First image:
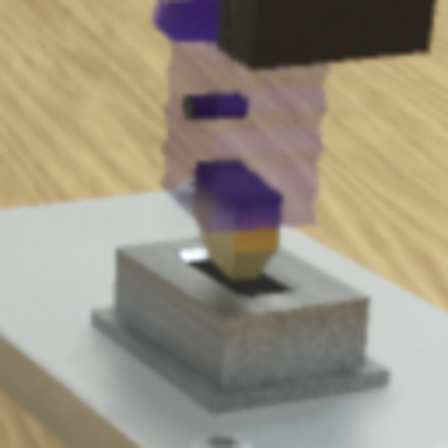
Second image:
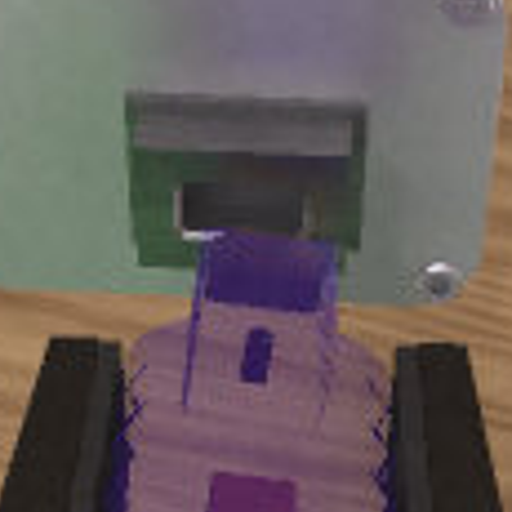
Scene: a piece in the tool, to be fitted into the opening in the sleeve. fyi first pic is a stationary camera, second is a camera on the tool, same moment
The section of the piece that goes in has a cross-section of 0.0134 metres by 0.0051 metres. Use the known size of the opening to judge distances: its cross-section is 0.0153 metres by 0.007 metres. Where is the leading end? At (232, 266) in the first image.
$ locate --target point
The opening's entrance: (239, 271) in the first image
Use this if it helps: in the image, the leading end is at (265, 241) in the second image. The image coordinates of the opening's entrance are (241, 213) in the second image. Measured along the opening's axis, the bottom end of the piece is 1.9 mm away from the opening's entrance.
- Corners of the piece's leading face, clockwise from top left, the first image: (206, 254), (232, 252), (258, 277), (232, 279)
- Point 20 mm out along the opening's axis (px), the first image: (249, 93)
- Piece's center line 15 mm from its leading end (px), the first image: (241, 132)
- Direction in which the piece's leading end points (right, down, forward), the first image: [-0.02, 0.89, 0.45]
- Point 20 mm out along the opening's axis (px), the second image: (227, 314)
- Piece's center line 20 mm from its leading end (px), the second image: (260, 346)
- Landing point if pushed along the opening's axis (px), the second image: (266, 232)
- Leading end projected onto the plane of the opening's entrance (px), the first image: (231, 282)
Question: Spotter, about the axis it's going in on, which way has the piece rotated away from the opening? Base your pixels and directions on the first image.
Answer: Clockwise
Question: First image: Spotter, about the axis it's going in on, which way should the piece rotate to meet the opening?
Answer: Counterclockwise
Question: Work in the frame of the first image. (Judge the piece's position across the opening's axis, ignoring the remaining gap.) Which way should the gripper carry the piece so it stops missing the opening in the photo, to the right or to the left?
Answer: It should carry it to the right.
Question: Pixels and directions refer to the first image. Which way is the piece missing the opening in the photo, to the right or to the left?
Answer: It's missing it to the left.
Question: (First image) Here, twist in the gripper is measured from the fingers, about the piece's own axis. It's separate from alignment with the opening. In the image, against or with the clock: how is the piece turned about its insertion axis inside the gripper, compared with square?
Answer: with the clock
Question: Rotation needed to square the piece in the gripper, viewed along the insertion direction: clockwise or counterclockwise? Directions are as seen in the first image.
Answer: Counterclockwise
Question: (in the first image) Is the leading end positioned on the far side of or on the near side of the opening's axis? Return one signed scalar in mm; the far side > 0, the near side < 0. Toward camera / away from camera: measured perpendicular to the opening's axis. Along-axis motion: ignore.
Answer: -4.1
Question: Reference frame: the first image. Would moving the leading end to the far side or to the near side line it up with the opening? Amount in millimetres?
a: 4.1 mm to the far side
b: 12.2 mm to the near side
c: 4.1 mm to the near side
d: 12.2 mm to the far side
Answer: a
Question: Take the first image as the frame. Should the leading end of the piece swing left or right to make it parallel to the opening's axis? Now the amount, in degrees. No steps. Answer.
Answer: 1° right
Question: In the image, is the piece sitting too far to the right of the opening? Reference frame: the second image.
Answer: Yes
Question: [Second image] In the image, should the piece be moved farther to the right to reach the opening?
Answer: No
